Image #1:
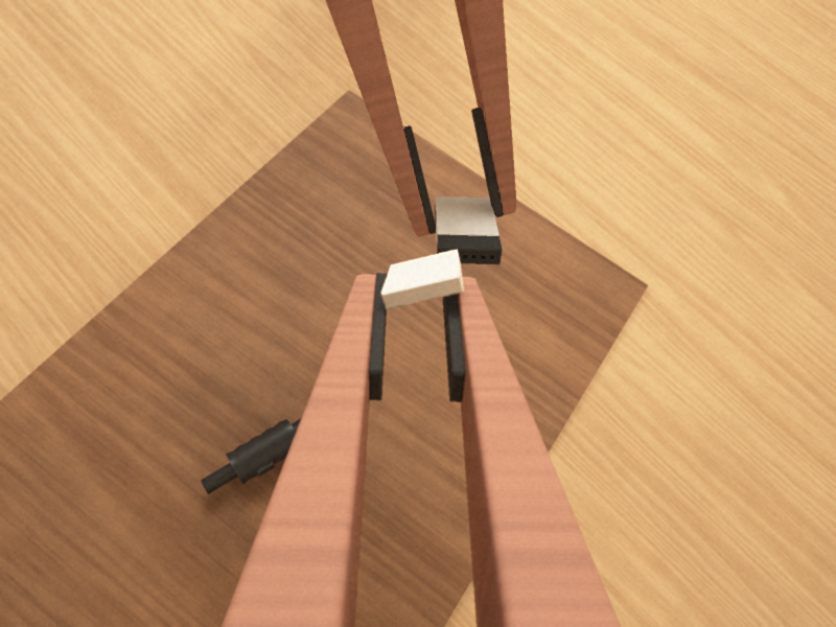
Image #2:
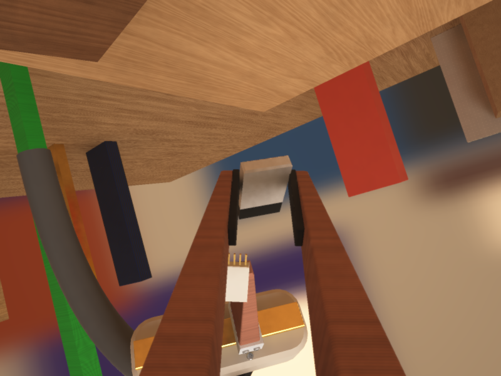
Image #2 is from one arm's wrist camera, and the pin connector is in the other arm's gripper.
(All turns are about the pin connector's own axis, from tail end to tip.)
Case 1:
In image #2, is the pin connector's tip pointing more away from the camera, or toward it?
toward
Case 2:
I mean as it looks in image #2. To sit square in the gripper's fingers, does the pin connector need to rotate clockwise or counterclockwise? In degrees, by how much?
counterclockwise, 16 degrees
